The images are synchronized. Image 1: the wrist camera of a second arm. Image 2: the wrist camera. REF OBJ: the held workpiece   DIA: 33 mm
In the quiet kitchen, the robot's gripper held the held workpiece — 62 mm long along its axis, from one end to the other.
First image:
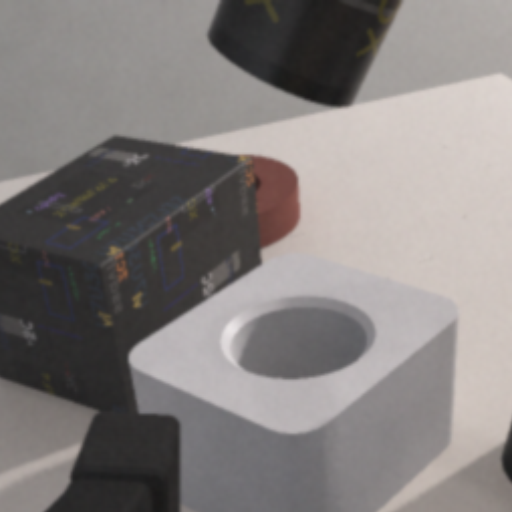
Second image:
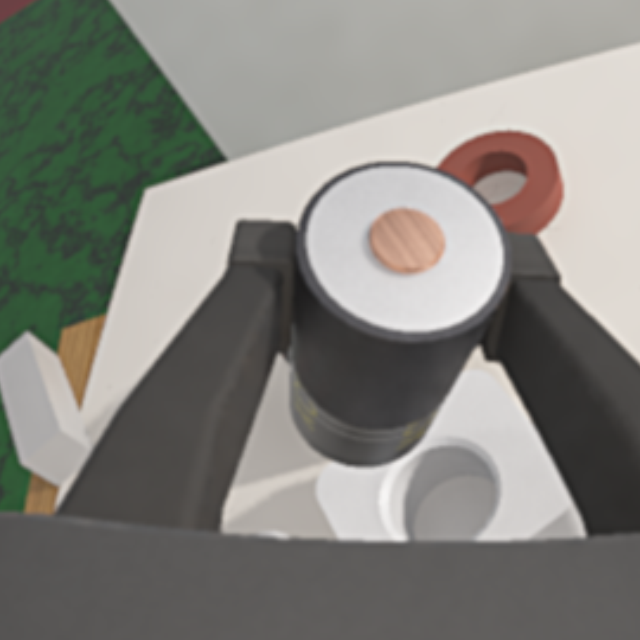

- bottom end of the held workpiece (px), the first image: (280, 69)
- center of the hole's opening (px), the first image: (297, 335)
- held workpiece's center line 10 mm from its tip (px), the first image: (301, 20)
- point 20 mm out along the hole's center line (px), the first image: (292, 261)
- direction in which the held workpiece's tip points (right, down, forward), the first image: [-0.38, 0.73, 0.56]
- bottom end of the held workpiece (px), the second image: (362, 398)
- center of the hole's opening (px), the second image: (439, 494)
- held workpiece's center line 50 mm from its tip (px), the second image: (395, 281)
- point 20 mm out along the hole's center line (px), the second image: (419, 470)
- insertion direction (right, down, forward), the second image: [0.47, 0.59, 0.66]
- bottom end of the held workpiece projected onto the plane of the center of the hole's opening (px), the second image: (439, 494)
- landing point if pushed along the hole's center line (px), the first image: (297, 335)

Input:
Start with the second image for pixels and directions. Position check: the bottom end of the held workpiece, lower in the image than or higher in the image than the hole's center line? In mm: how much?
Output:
0.0 mm

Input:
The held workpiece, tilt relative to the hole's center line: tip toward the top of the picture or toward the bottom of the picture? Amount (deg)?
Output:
up, 9 degrees

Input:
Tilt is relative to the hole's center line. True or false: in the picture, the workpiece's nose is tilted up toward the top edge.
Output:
True

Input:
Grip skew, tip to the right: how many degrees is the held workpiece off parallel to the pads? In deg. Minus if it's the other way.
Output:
0
